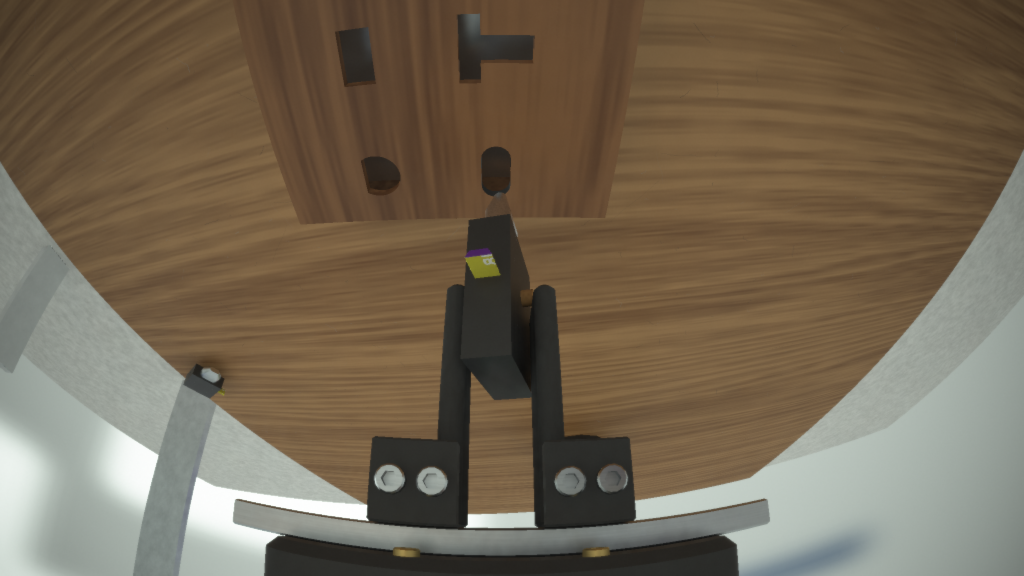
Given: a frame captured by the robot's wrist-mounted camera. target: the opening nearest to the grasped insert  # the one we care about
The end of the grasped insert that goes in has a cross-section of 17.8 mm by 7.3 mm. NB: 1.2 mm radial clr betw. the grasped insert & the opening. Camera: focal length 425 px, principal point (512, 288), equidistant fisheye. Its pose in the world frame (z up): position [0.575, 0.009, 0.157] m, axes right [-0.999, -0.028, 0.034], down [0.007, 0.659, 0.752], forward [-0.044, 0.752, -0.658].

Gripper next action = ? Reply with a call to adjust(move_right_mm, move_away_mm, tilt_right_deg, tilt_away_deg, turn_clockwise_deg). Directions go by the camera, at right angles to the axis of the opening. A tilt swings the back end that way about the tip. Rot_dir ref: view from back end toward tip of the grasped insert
adjust(-1.8, -1.5, 1, -9, 13)
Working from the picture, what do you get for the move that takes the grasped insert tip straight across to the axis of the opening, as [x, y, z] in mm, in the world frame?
[1.9, -1.4, 0.0]
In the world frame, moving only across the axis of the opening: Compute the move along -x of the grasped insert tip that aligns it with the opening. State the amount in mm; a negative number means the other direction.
-1.9
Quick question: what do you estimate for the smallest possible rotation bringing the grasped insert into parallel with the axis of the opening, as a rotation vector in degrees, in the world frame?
[9, -1, 0]
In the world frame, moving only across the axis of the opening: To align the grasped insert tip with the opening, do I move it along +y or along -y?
-y
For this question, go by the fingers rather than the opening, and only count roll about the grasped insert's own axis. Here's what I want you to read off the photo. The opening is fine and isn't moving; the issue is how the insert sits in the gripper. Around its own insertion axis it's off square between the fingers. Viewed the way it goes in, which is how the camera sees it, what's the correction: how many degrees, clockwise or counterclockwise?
13 degrees clockwise
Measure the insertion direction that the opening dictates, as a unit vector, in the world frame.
[0.00, 0.00, -1.00]
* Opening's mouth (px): (496, 172)
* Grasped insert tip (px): (502, 202)
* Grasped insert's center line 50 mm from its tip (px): (501, 351)
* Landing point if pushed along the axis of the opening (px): (501, 176)
